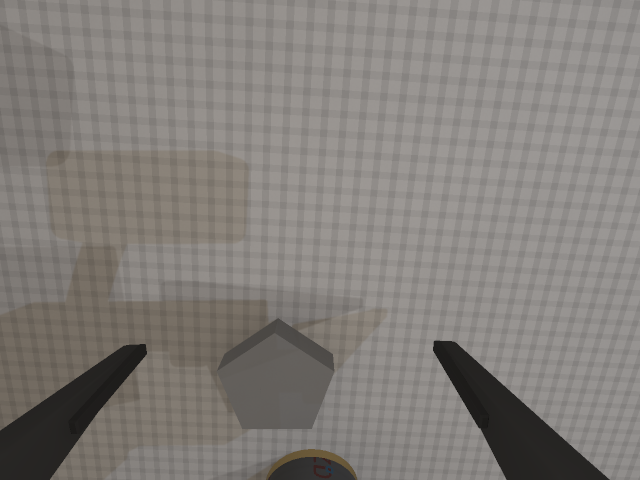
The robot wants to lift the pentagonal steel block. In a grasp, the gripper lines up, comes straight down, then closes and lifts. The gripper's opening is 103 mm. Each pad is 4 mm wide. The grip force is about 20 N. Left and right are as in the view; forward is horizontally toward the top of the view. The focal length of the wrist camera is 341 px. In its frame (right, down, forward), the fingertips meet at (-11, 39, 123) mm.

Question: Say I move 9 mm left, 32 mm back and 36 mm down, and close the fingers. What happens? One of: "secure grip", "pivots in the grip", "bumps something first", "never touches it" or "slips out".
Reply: secure grip
